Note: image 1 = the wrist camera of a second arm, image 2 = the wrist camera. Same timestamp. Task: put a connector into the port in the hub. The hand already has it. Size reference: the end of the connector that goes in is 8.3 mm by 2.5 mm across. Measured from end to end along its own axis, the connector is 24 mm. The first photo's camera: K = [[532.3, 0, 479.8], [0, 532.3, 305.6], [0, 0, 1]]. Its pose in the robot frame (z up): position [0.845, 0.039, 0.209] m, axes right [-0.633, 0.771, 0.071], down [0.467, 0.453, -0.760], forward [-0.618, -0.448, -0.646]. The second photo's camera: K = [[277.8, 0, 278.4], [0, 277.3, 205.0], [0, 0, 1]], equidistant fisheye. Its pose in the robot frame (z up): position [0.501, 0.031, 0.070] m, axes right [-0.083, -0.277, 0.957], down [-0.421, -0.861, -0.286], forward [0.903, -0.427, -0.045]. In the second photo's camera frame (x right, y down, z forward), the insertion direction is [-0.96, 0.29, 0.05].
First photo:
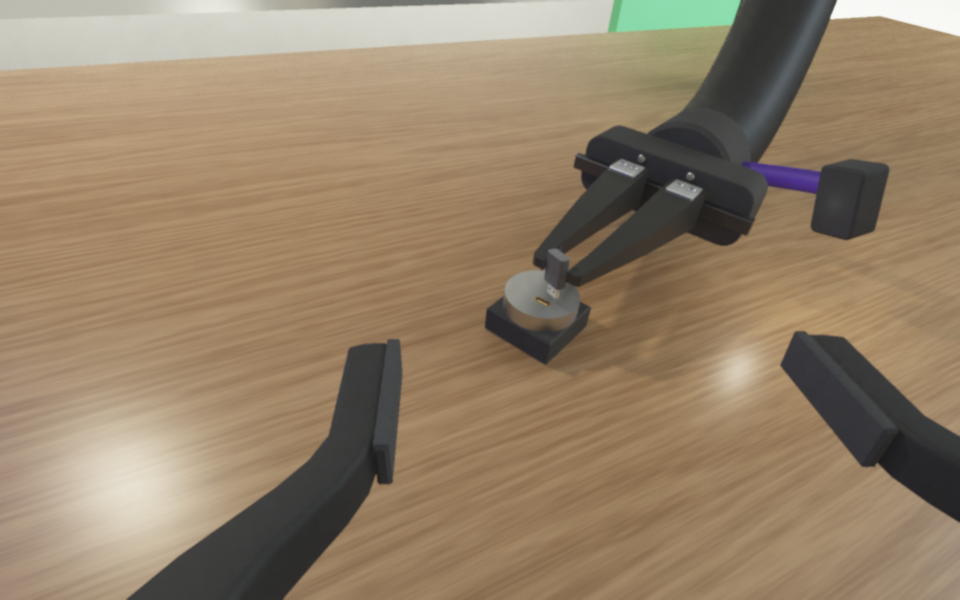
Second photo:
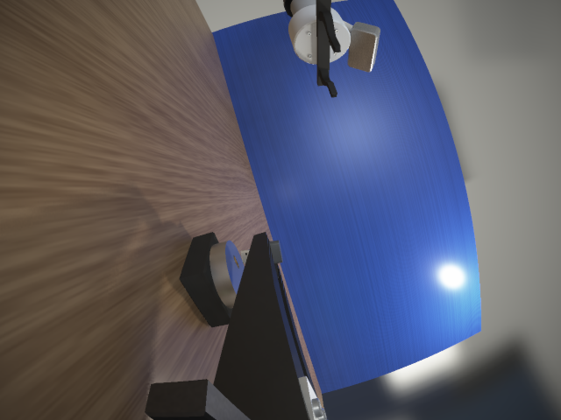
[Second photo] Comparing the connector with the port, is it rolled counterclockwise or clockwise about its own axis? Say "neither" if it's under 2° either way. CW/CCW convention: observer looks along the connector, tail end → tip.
clockwise

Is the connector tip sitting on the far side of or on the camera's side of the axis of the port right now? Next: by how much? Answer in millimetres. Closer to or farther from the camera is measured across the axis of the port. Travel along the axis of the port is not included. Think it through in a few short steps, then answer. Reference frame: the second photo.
The second photo: tip at (242, 257), port at (236, 261)
The first photo: tip at (552, 294), port at (542, 301)
Let g be the gap along the axis, d the offset away from the second photo's camera, and s the offset downward in the second photo
s ≈ -1.9 mm
In the second photo it looks 4.2 mm out along the axis: 0.97 g + 0.25 d = 4.2
In the first photo it looks 4.7 mm across the axis (right is positive): -0.88 d - 0.48 s = 4.7
Solving: g = 5.4 mm, d = -4.3 mm
=> camera's side, 4.3 mm

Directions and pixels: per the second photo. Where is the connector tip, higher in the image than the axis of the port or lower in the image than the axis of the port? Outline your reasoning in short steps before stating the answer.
Tip at (242, 257), port at (236, 261)
Gap along the axis ≈ 5.4 mm
Pushed straight in, it lands at (233, 259)
Its miss has a component of 3.1 px up in the image
Scale that way ≈ 1.59 px/mm
Offset = 3.1 / 1.59 = 1.9 mm
=> higher

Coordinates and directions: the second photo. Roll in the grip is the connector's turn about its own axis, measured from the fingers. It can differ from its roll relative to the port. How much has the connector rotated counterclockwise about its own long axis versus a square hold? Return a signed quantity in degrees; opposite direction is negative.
-23

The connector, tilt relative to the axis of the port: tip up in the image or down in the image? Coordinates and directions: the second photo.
up

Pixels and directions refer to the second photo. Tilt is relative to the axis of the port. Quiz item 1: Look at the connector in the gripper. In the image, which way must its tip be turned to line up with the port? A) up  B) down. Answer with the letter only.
B
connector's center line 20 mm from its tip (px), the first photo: (557, 262)
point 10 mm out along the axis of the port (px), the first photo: (545, 287)
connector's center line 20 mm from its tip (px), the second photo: (273, 252)
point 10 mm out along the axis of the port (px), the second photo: (251, 257)
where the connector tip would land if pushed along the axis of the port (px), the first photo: (551, 302)

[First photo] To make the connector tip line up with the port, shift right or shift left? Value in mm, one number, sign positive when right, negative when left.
-4.7

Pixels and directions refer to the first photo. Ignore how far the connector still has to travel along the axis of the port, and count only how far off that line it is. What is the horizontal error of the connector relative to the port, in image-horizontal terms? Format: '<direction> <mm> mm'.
right 4.7 mm
